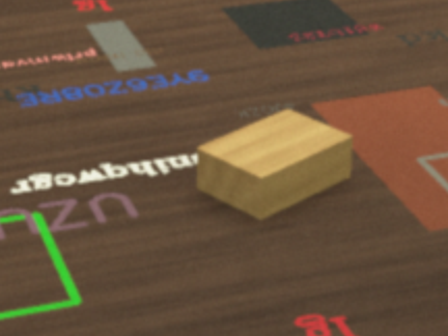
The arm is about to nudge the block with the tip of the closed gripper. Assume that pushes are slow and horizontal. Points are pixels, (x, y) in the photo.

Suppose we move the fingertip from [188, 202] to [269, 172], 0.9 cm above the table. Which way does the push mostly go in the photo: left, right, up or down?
right

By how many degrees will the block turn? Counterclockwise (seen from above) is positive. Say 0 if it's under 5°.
14
